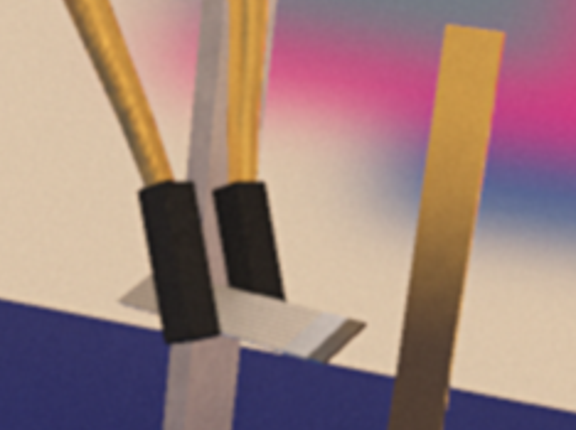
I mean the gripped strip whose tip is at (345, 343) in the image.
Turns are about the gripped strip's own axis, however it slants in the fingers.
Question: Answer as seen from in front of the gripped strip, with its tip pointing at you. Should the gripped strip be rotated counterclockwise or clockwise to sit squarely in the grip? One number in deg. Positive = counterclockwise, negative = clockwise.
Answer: -31
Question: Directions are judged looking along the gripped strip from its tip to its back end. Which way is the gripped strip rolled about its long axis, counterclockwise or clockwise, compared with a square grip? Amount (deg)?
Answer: Counterclockwise, 31°
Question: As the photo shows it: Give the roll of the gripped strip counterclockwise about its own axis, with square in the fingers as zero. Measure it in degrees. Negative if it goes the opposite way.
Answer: 31
